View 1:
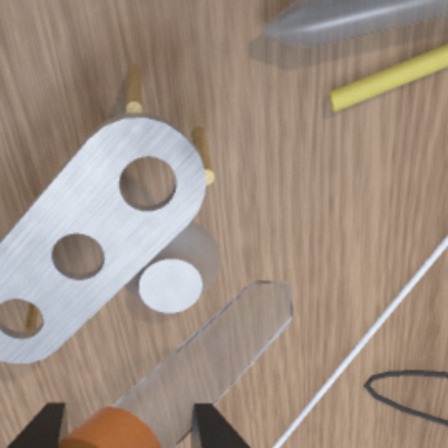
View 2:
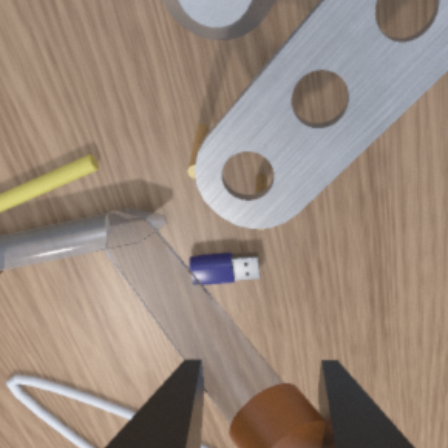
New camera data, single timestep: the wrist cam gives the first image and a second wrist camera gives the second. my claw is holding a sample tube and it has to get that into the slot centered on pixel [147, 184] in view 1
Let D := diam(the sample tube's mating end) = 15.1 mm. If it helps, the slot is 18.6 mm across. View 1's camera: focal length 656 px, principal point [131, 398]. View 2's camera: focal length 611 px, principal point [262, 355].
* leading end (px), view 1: [285, 287]
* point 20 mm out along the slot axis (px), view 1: [148, 214]
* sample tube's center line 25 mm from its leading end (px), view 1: [247, 325]
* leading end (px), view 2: [112, 216]
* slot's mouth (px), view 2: [247, 176]
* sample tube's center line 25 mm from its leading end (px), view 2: [149, 265]
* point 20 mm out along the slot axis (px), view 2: [246, 205]
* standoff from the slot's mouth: 44.1 mm
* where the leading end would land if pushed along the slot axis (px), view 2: [135, 150]
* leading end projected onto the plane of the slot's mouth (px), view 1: [262, 212]
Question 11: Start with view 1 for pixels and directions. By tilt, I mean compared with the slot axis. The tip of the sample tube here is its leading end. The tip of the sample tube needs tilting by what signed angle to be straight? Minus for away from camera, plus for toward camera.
+15°
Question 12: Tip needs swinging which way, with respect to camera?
Toward the camera.
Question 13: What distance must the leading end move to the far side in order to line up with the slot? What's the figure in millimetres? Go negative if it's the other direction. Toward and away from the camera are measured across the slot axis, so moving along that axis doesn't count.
-18.2
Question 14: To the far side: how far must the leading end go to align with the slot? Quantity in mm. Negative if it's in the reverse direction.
-18.2
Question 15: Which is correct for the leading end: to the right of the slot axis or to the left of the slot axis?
right
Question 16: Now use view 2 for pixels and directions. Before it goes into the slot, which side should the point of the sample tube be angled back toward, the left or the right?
It should be angled back toward the right.
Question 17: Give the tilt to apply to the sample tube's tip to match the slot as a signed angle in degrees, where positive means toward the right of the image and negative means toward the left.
+33°
